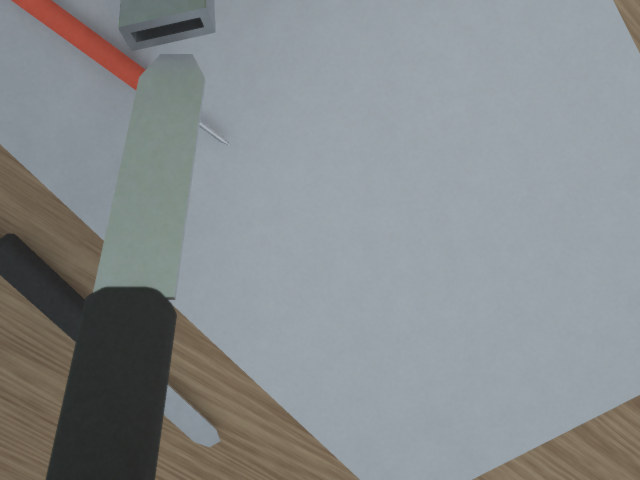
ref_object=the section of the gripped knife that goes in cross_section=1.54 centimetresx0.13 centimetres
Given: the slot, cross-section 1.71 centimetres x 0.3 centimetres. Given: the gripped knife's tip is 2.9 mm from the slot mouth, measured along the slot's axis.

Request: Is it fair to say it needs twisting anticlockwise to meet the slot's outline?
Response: Yes

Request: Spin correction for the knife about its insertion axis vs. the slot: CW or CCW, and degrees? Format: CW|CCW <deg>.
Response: CCW 9

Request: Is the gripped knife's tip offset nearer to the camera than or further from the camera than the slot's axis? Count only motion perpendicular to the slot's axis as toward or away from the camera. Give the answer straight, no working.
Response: Further

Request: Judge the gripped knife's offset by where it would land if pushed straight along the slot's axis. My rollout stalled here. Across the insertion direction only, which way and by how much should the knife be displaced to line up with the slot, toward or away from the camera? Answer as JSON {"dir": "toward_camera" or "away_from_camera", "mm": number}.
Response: {"dir": "toward_camera", "mm": 4.8}

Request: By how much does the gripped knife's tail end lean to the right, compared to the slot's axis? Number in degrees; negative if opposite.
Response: -7

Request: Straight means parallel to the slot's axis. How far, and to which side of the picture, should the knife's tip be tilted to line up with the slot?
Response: 7° to the left

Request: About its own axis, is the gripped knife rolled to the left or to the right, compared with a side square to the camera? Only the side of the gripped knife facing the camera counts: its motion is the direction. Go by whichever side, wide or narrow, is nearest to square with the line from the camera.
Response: Left

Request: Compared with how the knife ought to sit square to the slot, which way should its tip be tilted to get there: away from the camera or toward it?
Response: Away from the camera

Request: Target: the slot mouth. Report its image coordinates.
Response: x=167, y=29

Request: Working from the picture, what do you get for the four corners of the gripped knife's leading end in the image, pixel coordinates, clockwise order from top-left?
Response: x=160, y=54, x=192, y=54, x=192, y=56, x=160, y=56

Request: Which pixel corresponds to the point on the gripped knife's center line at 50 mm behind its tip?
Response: x=145, y=231

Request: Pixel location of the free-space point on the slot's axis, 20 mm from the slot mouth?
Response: x=166, y=90

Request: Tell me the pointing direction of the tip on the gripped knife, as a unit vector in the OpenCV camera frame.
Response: [0.00, -0.86, 0.51]

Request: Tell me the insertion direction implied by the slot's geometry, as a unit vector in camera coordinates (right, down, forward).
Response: [-0.12, -0.85, 0.52]

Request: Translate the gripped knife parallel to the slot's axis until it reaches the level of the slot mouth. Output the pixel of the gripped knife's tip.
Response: x=176, y=46

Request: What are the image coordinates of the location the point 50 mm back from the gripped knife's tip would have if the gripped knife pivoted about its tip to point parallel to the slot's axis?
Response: x=175, y=228

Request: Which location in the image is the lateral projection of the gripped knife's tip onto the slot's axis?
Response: x=167, y=38

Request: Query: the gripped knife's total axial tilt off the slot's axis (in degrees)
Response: 7°
